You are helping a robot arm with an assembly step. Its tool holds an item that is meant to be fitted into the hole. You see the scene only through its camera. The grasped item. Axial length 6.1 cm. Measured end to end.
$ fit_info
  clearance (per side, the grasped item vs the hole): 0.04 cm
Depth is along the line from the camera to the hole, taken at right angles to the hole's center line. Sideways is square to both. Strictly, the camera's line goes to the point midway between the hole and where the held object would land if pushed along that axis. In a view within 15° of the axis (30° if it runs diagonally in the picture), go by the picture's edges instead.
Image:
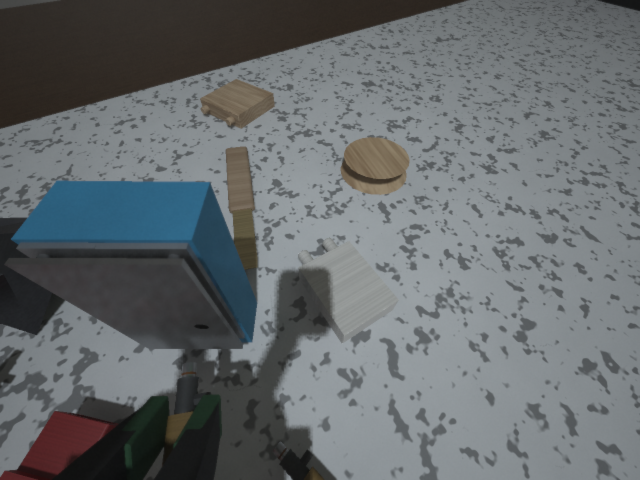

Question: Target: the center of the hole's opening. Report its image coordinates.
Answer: [201, 326]
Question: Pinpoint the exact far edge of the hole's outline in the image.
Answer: [201, 329]
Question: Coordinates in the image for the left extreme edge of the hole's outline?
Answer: [194, 325]
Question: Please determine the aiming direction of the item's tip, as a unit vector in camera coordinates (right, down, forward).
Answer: [-0.16, -0.80, 0.57]
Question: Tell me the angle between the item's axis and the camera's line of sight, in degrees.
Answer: 76
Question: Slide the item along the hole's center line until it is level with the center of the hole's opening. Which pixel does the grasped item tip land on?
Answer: [199, 324]
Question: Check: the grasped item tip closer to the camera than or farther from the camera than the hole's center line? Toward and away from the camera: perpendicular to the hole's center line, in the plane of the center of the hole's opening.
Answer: Closer
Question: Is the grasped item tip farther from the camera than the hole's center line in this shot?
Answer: No
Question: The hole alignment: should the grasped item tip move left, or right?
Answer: Right
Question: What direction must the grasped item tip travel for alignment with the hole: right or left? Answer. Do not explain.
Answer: Right
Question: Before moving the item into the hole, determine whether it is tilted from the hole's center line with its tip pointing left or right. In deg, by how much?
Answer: 8° left
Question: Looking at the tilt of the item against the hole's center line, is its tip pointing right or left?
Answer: Left
